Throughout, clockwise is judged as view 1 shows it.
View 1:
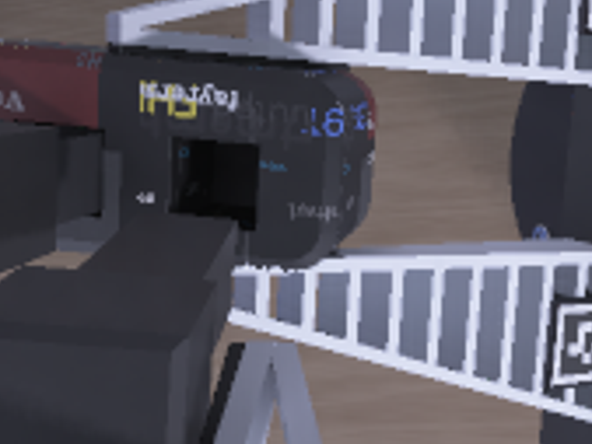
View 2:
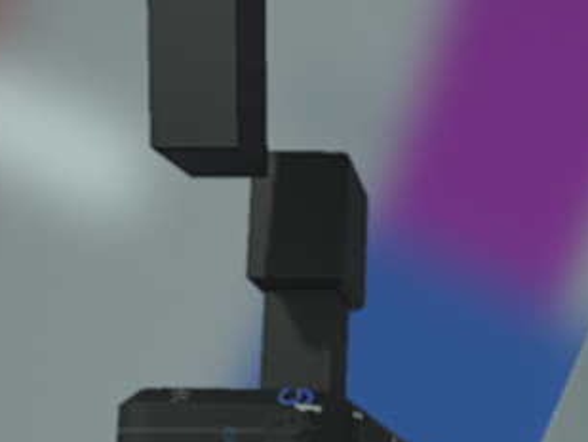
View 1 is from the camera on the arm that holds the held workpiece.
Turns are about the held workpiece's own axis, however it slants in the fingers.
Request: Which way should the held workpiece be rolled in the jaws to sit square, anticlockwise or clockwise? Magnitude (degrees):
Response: anticlockwise, 5 degrees
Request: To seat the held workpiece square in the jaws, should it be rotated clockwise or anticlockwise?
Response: anticlockwise
